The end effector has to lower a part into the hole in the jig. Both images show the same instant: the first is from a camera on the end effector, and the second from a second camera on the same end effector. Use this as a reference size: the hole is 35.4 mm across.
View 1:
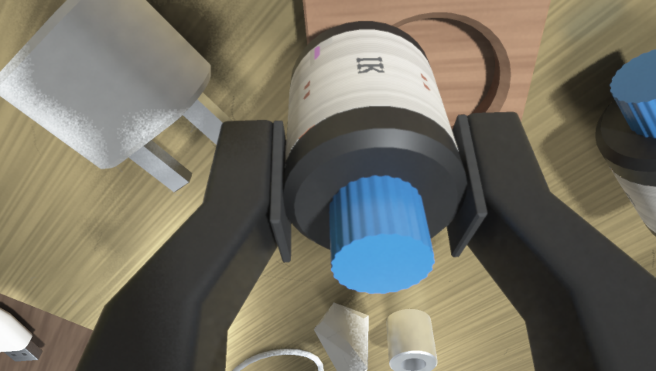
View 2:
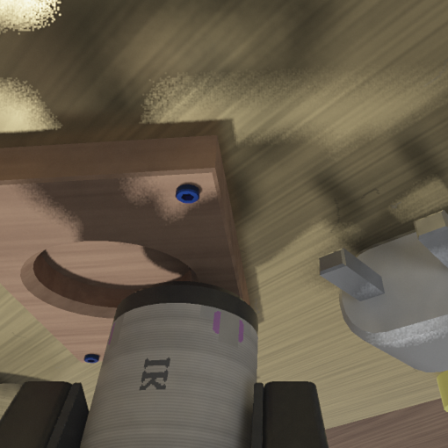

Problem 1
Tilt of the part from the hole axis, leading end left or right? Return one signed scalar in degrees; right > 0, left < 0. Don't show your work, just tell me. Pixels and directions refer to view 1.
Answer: -2
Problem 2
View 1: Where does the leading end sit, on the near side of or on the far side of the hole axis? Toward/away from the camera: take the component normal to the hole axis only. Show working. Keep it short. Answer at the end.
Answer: View 1: leading end at [359, 82], hole at [428, 91]
View 2: leading end at [189, 312], hole at [113, 284]
Let g be the gap along the axis, d the offset away from view 1's camera, and s the offset to the right in view 1
s ≈ -15.5 mm
In view 1 it looks -6.5 mm out along the axis: 0.52 g + 0.85 d + 0.11 s = -6.5
In view 2 it looks 4.3 mm out along the axis: 0.91 g - 0.35 d + 0.21 s = 4.3
Solving: g = 5.0 mm, d = -8.7 mm
=> near side
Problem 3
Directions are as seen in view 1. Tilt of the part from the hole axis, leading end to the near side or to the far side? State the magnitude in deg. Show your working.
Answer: If it were straight, the part would be seen about 29° from end-on
It's seen about 33° from end-on
Its back end leans 33 - 29 = 4° to the far side, so its leading end points to the near side
=> 4° to the near side
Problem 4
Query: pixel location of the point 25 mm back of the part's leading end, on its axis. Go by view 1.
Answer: [368, 153]
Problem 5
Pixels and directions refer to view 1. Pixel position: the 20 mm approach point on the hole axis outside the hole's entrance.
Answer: [440, 138]
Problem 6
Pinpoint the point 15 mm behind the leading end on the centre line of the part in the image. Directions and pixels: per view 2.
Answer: [179, 382]
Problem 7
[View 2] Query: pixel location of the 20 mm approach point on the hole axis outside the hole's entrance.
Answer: [93, 381]
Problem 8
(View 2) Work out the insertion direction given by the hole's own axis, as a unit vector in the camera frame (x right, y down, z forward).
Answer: [-0.04, -0.71, 0.70]
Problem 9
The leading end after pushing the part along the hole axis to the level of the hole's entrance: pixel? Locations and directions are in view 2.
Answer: [190, 291]
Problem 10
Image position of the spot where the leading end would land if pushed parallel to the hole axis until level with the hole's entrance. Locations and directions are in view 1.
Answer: [359, 72]
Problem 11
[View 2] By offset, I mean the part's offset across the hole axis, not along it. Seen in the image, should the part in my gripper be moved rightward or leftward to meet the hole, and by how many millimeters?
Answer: Leftward, 17.8 mm
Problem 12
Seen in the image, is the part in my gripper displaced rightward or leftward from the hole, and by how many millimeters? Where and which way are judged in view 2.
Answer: Rightward, 17.8 mm
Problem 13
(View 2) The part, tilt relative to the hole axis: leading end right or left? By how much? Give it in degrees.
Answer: 3° right
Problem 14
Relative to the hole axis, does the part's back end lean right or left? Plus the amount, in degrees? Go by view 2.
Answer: 3° left
